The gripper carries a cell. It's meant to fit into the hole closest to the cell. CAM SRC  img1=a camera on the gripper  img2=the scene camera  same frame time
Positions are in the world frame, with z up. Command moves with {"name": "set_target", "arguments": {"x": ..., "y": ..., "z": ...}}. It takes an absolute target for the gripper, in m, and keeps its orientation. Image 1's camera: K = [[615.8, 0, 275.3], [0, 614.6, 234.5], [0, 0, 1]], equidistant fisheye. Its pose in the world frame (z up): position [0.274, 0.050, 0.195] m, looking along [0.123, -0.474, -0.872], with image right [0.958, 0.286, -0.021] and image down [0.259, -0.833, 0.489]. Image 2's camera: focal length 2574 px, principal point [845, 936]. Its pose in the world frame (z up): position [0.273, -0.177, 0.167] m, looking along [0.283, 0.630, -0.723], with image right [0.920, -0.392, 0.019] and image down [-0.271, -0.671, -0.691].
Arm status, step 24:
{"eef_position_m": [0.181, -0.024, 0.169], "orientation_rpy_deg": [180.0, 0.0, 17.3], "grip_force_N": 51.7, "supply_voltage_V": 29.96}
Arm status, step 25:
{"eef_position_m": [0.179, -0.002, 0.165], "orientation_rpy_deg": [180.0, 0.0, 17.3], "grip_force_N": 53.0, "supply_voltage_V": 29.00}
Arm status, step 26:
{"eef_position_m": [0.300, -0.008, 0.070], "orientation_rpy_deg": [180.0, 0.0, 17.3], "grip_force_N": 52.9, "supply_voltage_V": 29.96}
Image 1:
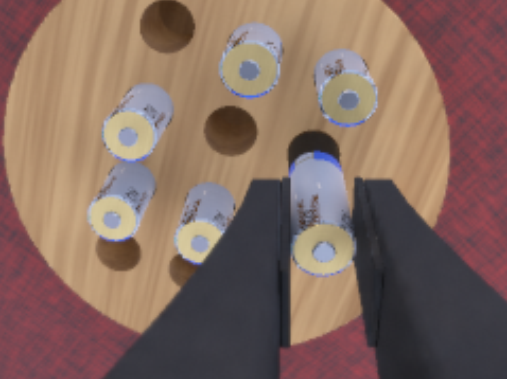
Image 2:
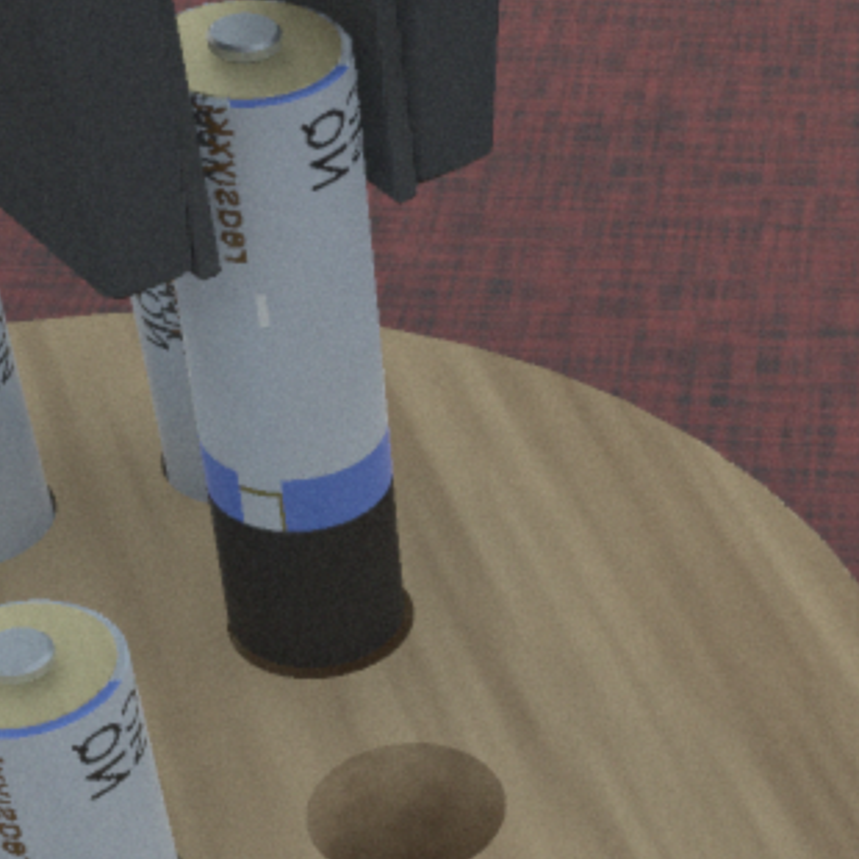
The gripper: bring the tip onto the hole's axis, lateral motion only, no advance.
{"name": "set_target", "arguments": {"x": 0.300, "y": -0.008, "z": 0.070}}
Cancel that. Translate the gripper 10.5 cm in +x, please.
{"name": "set_target", "arguments": {"x": 0.405, "y": -0.008, "z": 0.070}}
